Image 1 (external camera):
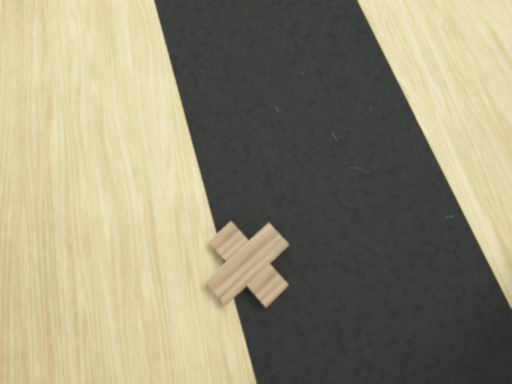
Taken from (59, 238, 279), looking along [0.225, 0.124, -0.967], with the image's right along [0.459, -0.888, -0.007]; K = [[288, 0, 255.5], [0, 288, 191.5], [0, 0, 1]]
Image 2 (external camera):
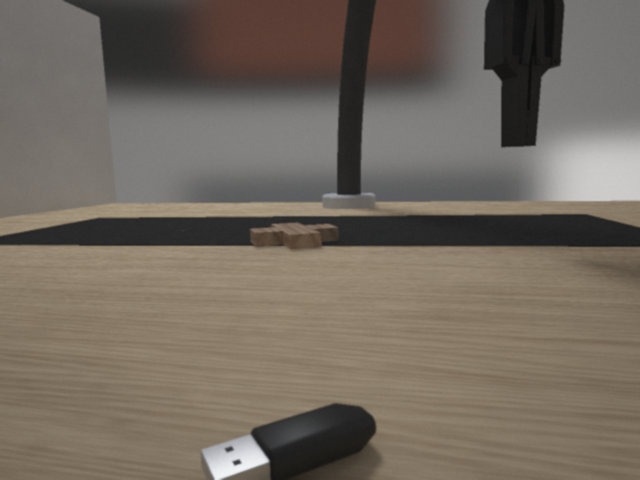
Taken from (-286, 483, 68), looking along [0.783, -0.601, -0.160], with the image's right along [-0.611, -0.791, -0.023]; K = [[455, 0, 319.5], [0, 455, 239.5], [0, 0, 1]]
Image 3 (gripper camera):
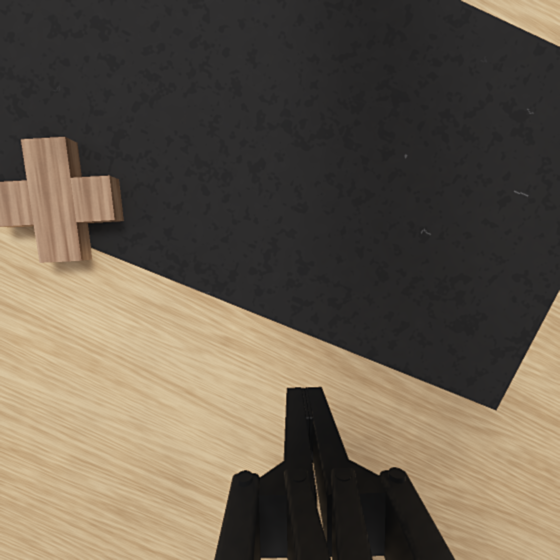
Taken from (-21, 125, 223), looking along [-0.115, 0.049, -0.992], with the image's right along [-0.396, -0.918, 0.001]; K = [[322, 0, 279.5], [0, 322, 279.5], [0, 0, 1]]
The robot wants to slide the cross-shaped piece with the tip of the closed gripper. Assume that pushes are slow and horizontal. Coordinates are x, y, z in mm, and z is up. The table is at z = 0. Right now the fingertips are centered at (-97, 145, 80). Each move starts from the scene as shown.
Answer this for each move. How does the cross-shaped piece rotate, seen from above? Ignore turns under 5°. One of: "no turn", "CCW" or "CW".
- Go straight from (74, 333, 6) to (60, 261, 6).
no turn
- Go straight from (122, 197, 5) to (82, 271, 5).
CCW
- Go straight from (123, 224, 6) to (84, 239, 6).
no turn
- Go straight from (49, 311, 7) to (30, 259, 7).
CCW
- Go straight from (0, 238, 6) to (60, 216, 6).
CCW
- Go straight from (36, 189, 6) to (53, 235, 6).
no turn
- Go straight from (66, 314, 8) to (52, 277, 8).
CCW
